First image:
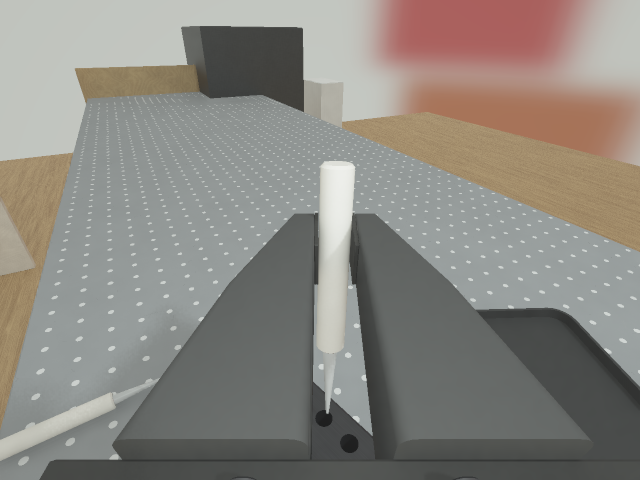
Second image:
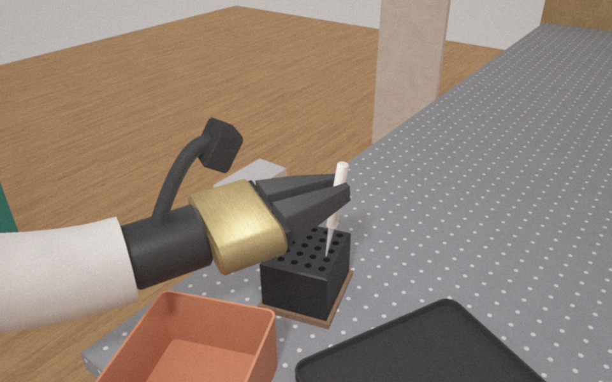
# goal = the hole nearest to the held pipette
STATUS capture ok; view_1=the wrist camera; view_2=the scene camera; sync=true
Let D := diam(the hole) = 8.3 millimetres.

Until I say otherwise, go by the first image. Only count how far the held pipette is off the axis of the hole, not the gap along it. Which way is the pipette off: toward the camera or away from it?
Toward the camera, 1.5 mm.
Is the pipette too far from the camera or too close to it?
Too close to the camera, by 1.5 mm.
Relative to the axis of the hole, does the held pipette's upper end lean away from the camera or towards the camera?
away
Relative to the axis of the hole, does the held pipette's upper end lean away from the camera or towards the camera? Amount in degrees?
9° away
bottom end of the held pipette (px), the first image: (327,412)
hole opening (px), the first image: (323,418)
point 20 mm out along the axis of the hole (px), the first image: (324,392)
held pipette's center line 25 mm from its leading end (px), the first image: (329,370)
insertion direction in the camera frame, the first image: [-0.01, 0.85, 0.52]
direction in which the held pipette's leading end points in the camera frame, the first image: [-0.02, 0.92, 0.39]
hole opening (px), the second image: (326,259)
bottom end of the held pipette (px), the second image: (326,255)
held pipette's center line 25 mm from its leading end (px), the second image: (329,237)
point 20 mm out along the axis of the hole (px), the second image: (327,245)
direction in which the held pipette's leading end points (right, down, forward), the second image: [-0.13, 0.87, 0.47]
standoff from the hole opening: 7.3 mm
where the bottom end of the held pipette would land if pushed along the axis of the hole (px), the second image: (326,261)
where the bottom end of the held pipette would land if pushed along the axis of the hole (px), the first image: (326,421)
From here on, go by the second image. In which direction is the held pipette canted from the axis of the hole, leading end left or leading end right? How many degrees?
8° left
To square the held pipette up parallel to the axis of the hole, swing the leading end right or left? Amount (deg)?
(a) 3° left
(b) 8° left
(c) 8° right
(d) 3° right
c
